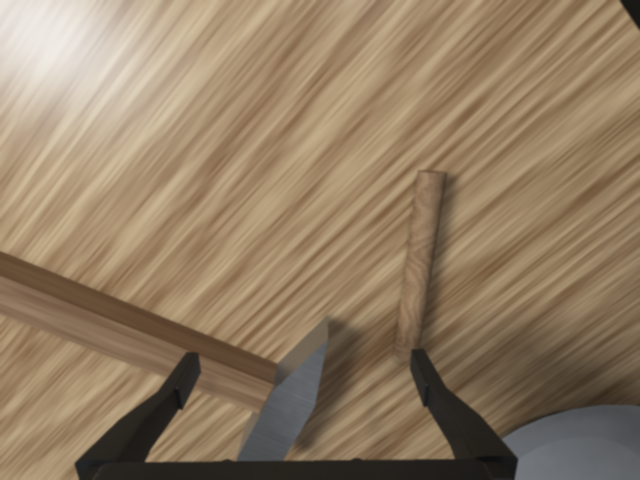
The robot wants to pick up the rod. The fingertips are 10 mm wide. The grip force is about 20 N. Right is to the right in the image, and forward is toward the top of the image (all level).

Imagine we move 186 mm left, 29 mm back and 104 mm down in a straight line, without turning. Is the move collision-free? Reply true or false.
false
